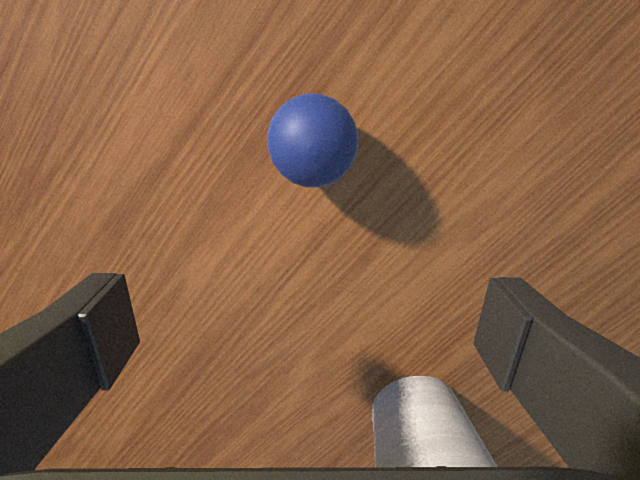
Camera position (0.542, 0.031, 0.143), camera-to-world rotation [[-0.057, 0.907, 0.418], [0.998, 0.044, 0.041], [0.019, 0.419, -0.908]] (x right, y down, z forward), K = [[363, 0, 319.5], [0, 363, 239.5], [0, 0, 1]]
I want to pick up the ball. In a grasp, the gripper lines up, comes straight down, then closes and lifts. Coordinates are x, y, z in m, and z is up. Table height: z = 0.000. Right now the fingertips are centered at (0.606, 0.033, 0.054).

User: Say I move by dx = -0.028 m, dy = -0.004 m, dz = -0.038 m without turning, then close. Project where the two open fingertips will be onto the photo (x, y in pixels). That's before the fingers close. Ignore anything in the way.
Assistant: (156, 179) and (442, 184)

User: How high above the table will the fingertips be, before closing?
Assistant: 0.016 m

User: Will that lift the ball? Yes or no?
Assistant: Yes

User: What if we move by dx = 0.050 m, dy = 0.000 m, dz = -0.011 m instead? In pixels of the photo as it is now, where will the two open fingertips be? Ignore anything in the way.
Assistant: (167, 401) and (436, 402)

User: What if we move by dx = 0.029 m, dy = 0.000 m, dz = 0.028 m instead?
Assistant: (103, 468) and (497, 467)
